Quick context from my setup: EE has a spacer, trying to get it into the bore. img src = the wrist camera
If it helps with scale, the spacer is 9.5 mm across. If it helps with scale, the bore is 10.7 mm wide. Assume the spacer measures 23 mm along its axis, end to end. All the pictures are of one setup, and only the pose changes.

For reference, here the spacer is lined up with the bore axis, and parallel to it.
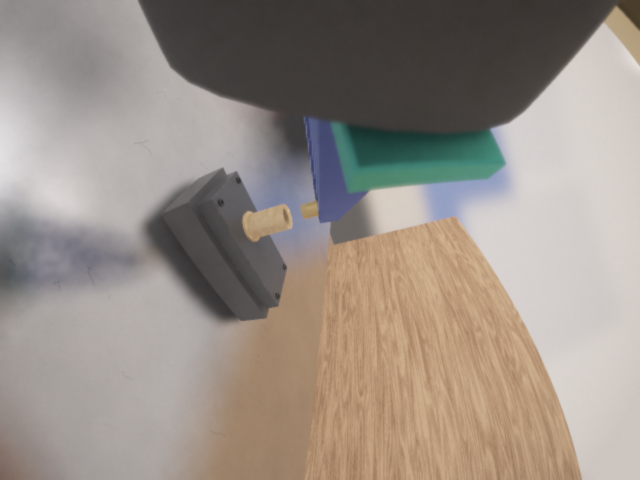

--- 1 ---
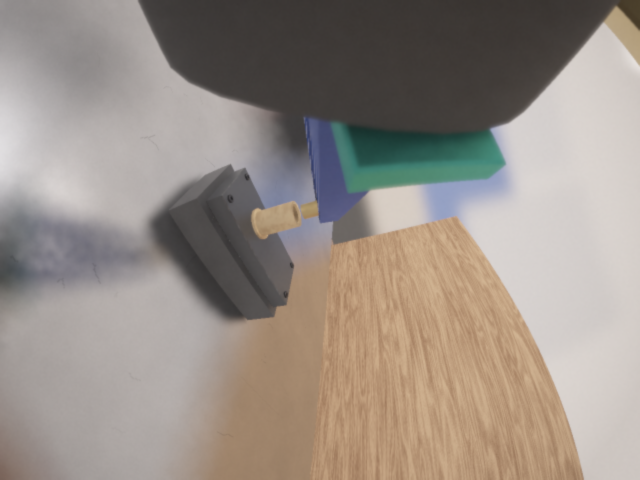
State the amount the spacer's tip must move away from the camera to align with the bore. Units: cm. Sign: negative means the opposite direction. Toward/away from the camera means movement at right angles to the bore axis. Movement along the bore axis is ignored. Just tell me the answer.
0.0

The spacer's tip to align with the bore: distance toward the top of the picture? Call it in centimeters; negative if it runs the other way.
0.0

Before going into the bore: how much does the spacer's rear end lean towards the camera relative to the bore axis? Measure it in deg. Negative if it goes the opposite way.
0.1
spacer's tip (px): (303, 211)
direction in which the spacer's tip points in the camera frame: [-0.95, 0.23, 0.24]

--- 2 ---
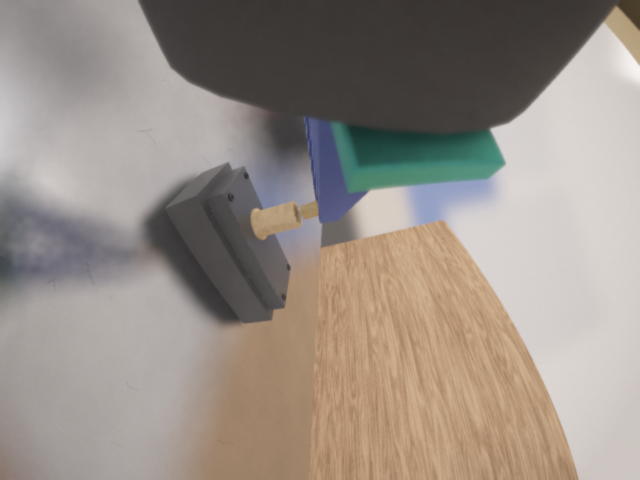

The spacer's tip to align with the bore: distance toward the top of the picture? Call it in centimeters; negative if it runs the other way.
0.0

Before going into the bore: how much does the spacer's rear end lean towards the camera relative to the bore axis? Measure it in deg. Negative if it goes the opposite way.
7.7
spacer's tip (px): (303, 212)
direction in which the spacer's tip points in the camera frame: [-0.92, 0.24, 0.31]
